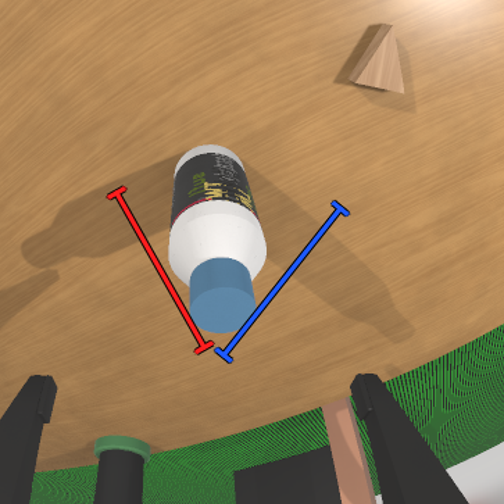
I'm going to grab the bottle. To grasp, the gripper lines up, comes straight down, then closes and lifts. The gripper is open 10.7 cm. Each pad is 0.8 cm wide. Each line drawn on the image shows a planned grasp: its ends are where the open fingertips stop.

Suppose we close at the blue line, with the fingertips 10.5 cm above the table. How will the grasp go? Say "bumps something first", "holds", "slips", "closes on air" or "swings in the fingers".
closes on air
